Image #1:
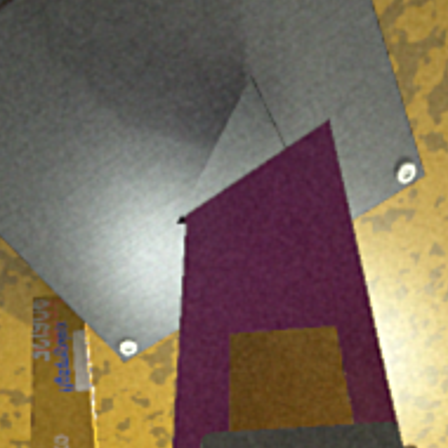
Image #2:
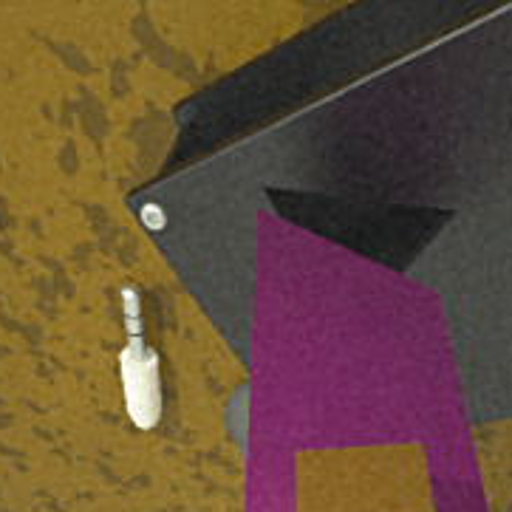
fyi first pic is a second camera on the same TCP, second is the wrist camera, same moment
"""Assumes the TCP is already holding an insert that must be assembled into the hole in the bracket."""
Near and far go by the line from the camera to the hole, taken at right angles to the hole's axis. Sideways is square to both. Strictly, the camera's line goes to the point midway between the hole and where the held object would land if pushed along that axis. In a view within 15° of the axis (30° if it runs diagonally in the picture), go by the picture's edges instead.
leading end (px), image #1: (278, 206)
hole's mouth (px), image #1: (249, 175)
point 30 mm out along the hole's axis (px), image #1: (276, 225)
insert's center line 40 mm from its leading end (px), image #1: (289, 307)
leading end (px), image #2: (325, 301)
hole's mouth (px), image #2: (354, 250)
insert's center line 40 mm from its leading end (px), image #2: (333, 422)
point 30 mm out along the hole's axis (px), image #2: (333, 337)
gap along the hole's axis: 19 mm
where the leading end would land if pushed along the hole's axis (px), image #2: (339, 246)
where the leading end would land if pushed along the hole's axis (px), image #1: (260, 175)
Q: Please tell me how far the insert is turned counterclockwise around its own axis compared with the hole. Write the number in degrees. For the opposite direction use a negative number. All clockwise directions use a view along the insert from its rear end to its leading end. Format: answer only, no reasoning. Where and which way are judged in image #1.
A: -24
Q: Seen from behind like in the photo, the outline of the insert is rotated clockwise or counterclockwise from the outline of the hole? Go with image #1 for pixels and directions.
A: clockwise
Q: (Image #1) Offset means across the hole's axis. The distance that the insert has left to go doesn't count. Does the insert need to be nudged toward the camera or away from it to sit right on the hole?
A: Toward it
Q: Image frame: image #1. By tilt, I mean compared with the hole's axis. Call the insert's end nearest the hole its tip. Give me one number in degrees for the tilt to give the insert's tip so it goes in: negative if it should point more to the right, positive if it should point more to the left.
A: +13°
